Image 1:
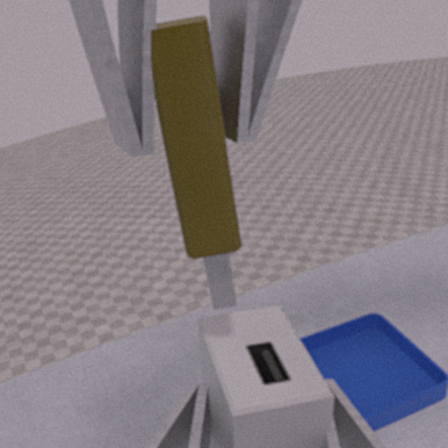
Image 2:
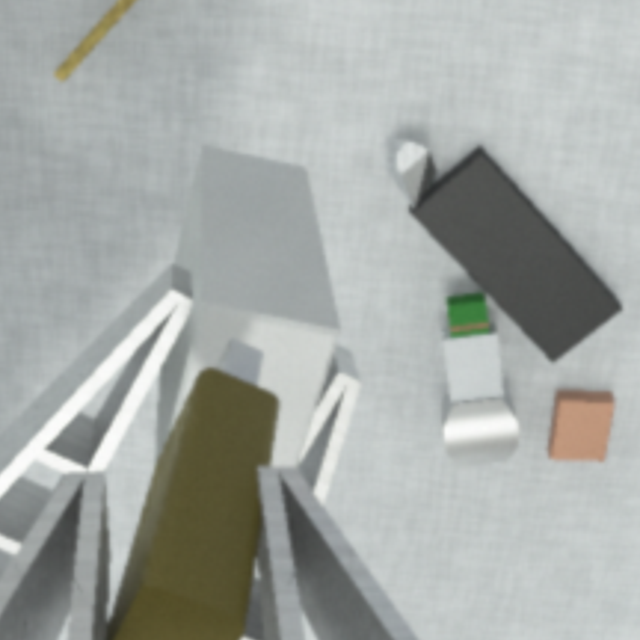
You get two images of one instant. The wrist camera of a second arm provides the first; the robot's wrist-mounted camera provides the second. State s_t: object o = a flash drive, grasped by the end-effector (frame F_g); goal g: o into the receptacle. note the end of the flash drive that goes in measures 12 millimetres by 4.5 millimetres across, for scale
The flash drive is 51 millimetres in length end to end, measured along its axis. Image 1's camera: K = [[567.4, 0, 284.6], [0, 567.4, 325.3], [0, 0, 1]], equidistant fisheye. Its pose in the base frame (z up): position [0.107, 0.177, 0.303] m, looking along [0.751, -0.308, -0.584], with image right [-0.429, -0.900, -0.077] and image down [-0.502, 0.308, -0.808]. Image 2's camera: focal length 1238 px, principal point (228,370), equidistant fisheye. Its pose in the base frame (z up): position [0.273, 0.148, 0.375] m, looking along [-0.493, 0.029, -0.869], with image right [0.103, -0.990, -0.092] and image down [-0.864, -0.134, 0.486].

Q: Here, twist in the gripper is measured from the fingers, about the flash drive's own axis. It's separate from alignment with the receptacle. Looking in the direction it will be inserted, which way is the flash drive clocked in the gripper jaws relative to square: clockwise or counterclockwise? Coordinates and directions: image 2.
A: Clockwise

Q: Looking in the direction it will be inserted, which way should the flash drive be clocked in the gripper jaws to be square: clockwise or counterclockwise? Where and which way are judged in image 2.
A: Counterclockwise

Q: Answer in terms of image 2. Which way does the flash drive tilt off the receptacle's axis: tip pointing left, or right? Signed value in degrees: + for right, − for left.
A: 7.3

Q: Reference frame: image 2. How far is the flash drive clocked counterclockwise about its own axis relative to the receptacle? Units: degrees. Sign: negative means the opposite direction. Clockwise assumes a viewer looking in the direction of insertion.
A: -9.3

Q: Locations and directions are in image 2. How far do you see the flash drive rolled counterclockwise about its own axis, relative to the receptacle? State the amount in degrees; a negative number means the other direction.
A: -9.3

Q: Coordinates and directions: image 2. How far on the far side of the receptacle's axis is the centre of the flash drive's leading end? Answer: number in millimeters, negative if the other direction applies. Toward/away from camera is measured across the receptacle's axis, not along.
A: -14

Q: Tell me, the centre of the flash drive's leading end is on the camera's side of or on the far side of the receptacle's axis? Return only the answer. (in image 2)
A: Camera's side

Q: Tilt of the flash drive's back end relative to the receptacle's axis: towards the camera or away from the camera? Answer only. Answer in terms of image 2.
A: Towards

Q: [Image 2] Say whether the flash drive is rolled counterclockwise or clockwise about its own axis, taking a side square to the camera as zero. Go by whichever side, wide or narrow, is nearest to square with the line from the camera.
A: Clockwise
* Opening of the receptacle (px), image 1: (267,362)
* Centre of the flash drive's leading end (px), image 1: (223,292)
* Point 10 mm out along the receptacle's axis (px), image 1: (267,316)
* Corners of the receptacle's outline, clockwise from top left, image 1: (246,345), (270,341), (290,380), (264,385)
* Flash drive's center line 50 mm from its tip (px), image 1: (177,29)
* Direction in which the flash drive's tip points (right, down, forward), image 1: [0.10, 0.81, 0.58]
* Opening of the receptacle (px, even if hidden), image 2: (239,445)
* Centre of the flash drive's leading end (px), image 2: (228,383)
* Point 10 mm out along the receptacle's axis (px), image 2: (242,489)
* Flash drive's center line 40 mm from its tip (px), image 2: (182,585)
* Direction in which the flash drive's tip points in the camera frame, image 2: [0.11, -0.47, 0.88]
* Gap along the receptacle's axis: 8 mm
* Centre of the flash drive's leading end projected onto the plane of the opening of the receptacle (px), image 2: (227,350)
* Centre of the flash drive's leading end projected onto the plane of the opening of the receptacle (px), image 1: (224,327)
